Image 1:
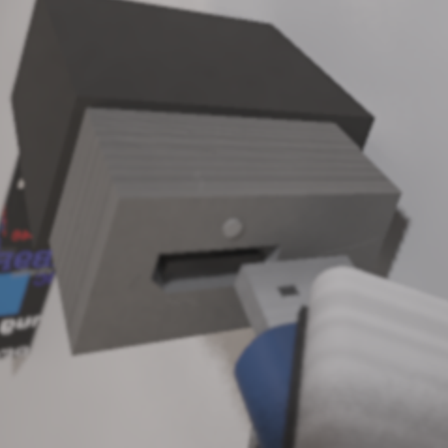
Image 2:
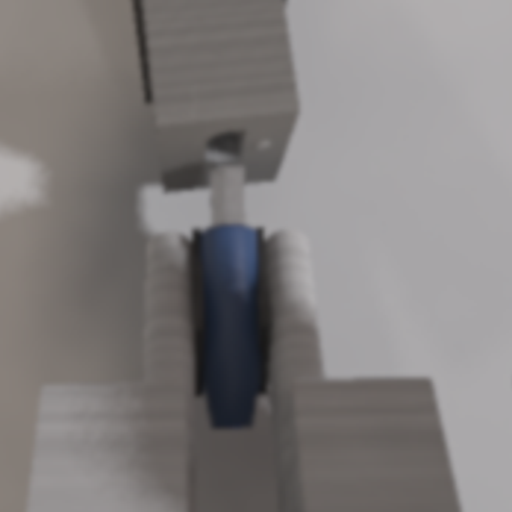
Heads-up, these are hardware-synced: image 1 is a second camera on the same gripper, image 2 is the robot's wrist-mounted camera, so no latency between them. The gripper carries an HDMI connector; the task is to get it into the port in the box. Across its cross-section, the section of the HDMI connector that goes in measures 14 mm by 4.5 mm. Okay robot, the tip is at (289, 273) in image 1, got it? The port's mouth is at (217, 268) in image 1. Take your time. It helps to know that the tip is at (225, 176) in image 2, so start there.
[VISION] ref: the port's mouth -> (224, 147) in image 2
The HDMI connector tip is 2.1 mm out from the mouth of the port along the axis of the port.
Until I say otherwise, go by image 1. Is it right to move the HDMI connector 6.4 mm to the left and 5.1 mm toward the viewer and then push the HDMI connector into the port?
No. Swing the HDMI connector's rear end 4 deg to the right and 5 deg toward the viewer, pivoting on its tip. Then make that move, and slide it straight in.
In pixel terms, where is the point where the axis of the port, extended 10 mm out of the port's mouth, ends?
(251, 338)
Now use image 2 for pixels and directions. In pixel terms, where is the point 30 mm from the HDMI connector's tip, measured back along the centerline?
(230, 387)
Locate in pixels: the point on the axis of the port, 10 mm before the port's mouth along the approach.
(233, 217)
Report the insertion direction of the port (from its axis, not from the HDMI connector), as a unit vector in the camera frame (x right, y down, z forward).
[-0.12, -0.95, 0.27]
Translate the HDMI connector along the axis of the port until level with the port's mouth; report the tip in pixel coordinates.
(223, 163)
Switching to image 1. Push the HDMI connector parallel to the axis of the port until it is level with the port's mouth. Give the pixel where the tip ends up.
(282, 261)
